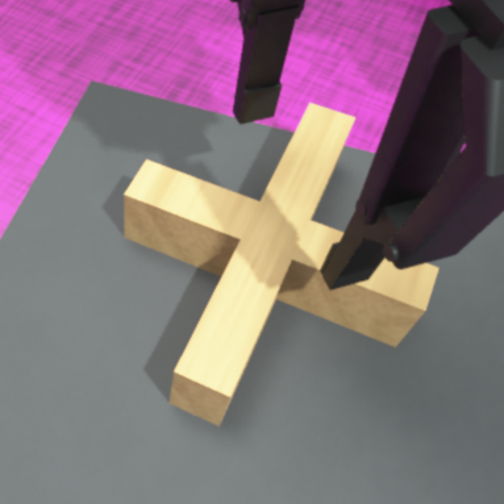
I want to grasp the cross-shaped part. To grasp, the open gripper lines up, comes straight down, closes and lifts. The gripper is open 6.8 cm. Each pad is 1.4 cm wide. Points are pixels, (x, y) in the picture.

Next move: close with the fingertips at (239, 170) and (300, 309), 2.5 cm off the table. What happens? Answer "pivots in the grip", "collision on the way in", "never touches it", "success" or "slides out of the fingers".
success
